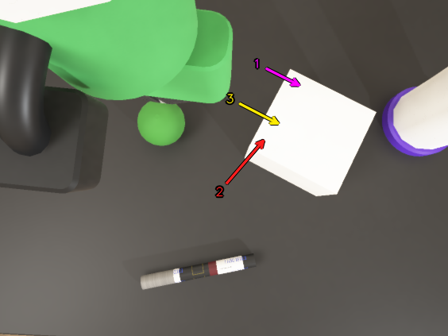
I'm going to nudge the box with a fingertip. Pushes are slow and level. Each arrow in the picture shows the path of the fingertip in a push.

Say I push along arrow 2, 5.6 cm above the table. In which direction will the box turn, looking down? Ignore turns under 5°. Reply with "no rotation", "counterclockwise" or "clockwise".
clockwise
